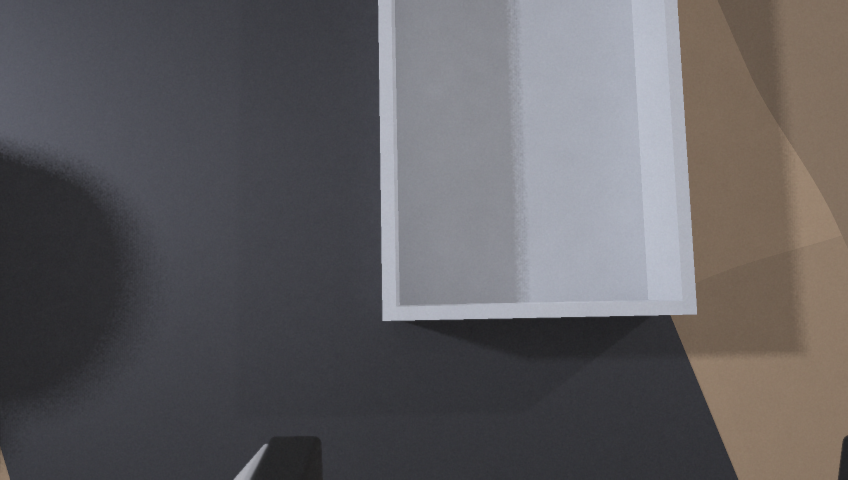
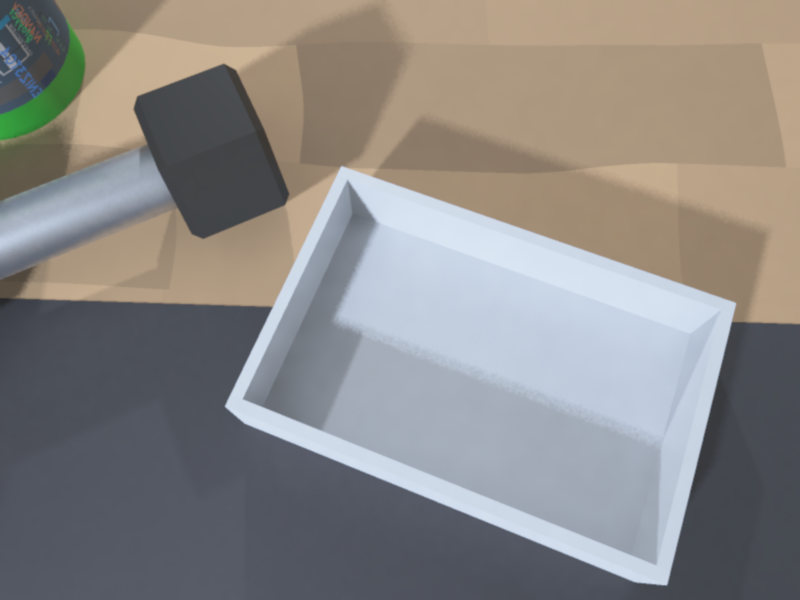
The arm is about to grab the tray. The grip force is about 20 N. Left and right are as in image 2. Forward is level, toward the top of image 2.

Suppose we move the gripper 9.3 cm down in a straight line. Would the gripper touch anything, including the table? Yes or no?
No
